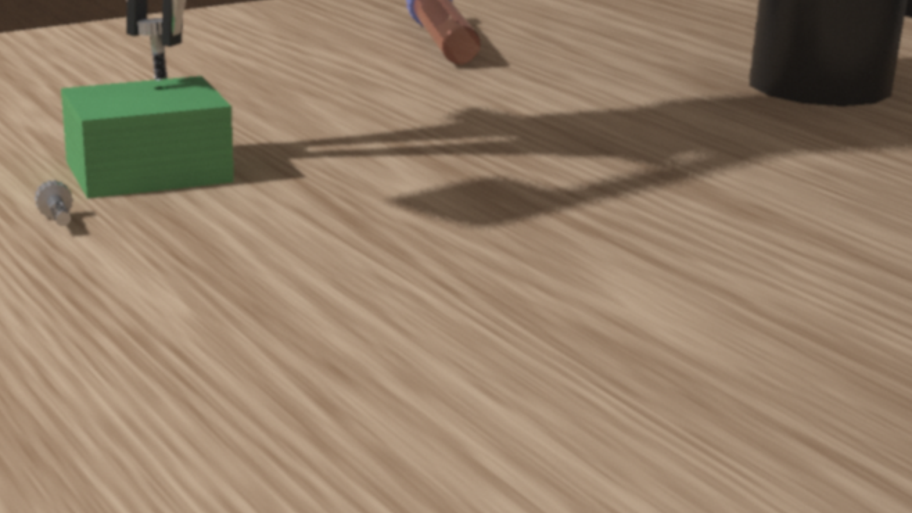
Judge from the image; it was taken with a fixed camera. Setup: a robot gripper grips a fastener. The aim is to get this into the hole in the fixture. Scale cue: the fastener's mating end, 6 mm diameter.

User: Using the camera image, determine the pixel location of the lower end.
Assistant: (161, 78)
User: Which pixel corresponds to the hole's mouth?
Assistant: (161, 88)
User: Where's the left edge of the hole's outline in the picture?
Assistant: (154, 88)
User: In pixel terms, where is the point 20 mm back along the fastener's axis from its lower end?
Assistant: (156, 31)
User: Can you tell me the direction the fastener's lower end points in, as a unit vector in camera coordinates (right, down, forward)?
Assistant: [0.07, 0.94, 0.34]
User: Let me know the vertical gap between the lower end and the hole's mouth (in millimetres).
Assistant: 3.8 mm
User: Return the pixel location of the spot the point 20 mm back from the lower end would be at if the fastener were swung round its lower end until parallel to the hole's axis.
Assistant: (159, 32)
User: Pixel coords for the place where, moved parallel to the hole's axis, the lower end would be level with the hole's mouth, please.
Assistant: (161, 87)
